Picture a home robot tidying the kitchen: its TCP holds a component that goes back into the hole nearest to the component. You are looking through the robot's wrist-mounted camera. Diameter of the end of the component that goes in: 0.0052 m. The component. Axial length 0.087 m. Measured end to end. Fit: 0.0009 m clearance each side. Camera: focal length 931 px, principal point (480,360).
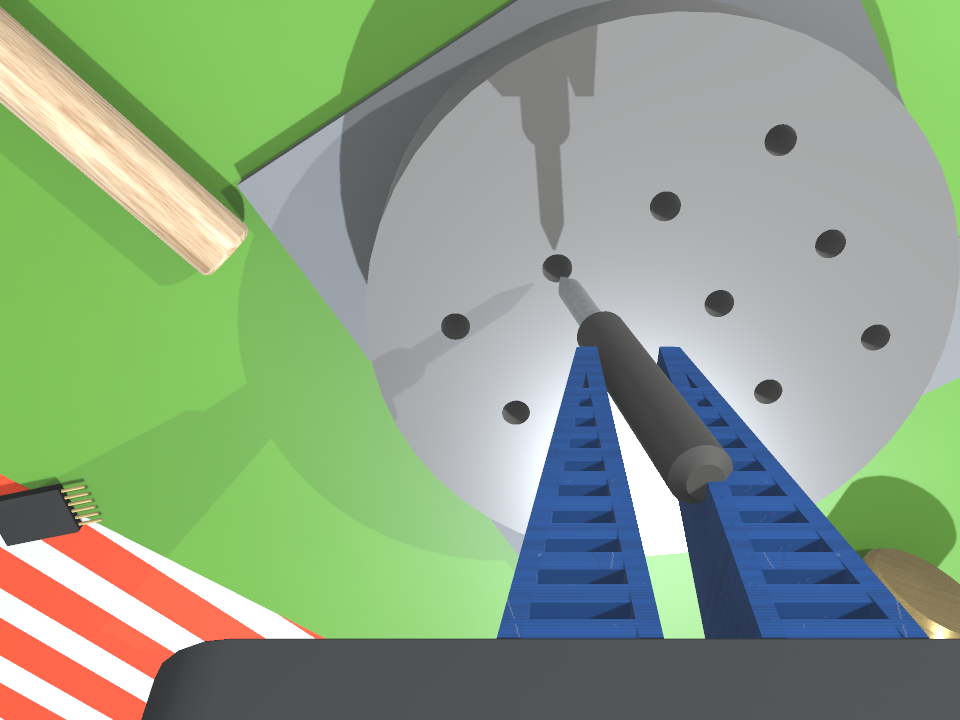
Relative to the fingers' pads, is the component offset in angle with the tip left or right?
left
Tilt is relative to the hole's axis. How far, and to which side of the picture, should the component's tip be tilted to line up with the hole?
9° to the right
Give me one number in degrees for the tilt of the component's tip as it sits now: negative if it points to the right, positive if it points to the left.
+9°
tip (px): (561,278)
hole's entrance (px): (557,268)
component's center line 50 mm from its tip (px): (627,372)
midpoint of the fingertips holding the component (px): (626,363)
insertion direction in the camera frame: [0.00, -0.45, 0.89]
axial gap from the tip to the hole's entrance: 6.1 mm
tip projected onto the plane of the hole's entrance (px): (559,268)
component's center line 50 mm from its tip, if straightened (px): (583,383)
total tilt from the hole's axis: 9°
